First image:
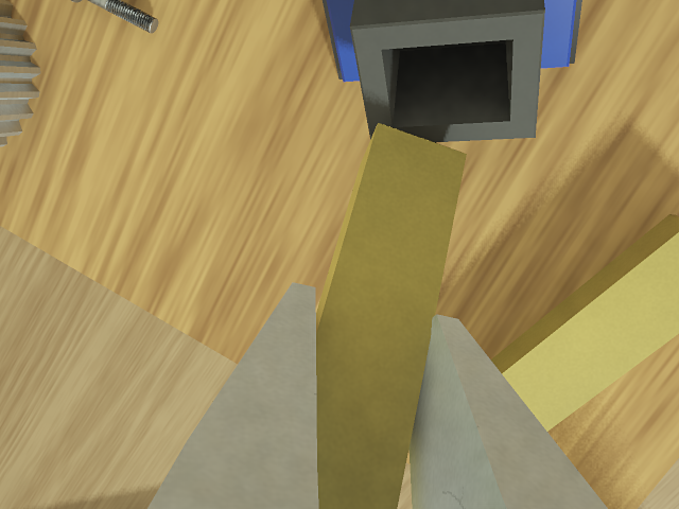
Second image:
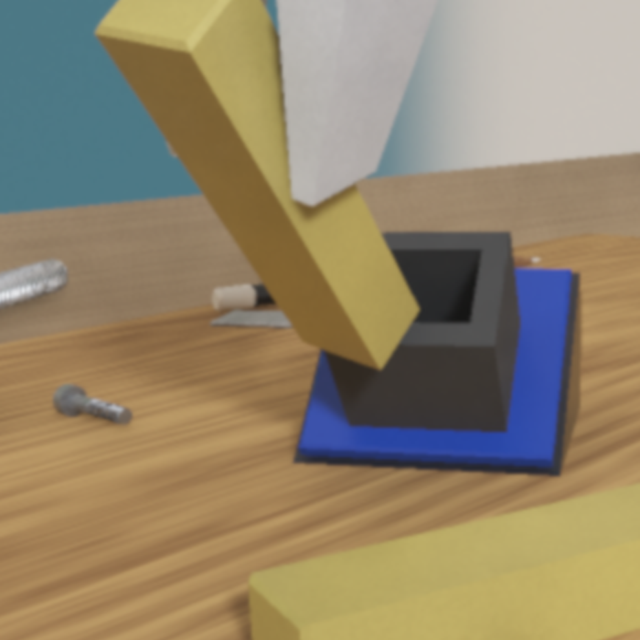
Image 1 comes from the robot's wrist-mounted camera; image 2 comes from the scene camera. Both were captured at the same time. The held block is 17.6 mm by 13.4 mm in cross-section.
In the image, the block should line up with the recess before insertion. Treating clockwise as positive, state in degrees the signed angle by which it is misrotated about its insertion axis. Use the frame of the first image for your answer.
+23.7°
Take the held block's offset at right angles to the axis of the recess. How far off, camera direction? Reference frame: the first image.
14 mm too far from the camera.
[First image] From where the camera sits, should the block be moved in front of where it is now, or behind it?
in front
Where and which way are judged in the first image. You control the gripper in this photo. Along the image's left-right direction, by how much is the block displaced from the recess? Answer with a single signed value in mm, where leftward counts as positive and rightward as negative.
+6 mm
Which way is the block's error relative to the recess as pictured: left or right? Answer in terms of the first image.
Left
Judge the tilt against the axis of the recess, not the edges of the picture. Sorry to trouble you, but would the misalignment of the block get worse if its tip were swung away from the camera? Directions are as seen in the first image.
No
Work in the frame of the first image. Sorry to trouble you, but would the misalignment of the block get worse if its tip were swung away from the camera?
No
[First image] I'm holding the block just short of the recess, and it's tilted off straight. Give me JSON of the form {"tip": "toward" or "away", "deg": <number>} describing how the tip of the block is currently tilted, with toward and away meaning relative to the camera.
{"tip": "toward", "deg": 5.3}
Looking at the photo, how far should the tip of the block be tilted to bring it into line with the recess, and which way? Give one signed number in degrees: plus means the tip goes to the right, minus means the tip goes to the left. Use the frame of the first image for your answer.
-8.1°
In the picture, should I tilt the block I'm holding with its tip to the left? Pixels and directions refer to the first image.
Yes
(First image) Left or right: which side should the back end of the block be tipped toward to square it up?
Right
